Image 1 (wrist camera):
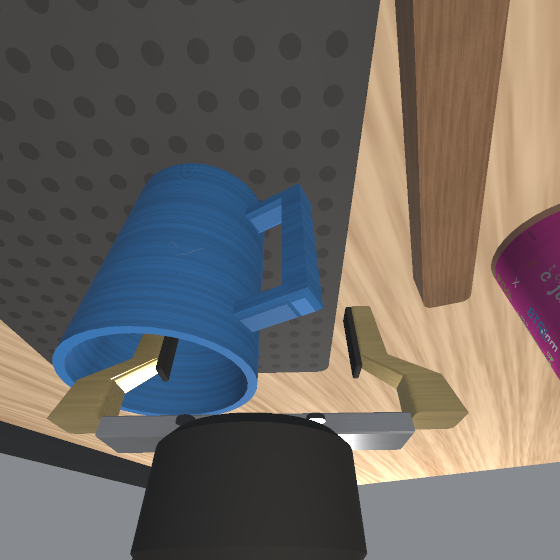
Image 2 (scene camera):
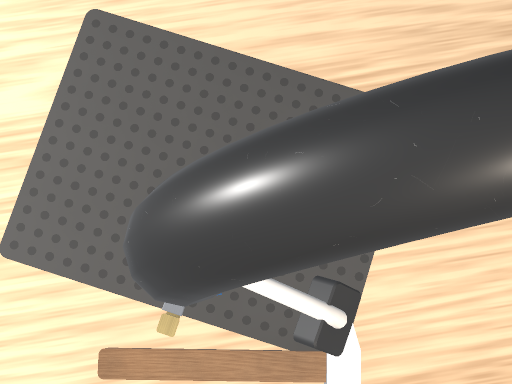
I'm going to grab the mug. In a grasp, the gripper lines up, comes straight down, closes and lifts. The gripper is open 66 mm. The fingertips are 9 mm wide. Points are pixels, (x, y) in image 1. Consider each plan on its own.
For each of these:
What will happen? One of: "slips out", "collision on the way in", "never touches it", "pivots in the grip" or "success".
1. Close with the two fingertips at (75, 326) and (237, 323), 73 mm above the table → collision on the way in
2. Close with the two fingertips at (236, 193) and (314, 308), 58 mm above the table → success
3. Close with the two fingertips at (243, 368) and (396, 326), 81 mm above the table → collision on the way in
